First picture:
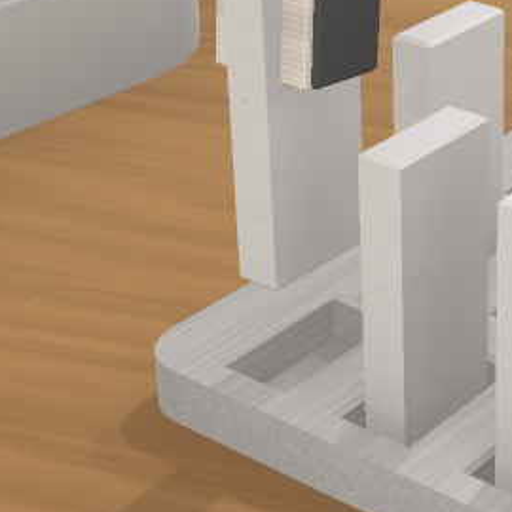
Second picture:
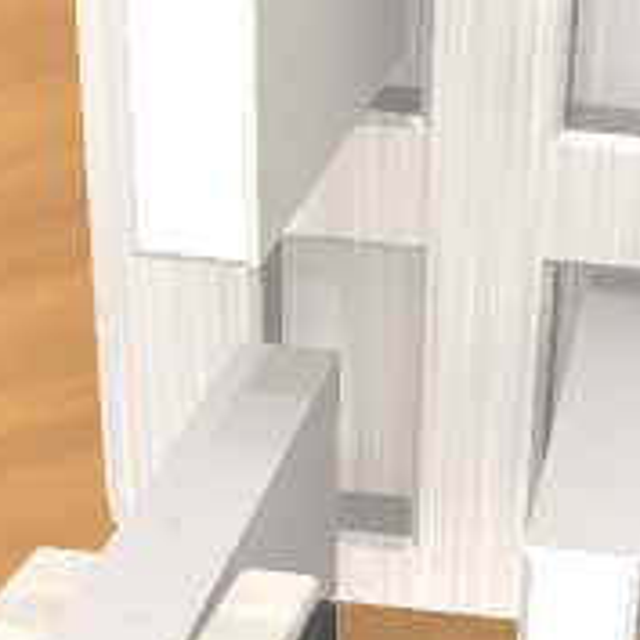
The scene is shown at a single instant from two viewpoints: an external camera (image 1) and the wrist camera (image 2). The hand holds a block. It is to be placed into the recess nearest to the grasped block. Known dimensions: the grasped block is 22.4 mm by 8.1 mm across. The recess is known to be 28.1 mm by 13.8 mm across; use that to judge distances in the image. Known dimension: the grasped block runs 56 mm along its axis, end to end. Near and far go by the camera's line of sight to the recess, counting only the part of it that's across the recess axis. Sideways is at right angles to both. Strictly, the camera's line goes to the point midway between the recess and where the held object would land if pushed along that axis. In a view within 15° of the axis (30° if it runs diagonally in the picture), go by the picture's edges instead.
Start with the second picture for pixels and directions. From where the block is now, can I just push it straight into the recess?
Yes. It's lined up and straight, so slide it straight in.
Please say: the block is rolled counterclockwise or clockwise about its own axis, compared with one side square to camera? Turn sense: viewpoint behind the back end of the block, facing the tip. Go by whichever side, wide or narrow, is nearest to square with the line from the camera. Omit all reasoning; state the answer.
Counterclockwise
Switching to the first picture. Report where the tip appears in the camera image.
(303, 261)
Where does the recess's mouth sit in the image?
(309, 339)
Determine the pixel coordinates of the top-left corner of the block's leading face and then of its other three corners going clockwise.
(246, 279), (329, 232), (358, 243), (276, 291)
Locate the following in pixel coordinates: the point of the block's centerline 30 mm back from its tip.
(296, 98)
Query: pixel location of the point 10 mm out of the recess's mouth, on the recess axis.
(307, 288)
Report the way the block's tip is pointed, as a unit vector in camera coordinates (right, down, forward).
[-0.01, 0.91, 0.43]
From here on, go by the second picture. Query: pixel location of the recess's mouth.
(335, 397)
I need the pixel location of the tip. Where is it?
(292, 466)
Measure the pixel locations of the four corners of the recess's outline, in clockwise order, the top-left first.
(257, 241), (415, 256), (407, 542), (262, 526)
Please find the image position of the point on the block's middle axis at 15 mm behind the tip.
(250, 548)
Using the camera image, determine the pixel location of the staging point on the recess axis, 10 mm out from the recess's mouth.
(312, 443)
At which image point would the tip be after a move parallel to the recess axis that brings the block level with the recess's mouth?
(328, 395)
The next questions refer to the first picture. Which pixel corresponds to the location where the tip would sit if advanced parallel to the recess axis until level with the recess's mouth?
(307, 337)
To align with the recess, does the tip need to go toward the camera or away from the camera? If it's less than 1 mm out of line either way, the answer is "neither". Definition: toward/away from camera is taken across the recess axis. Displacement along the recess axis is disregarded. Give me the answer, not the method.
neither
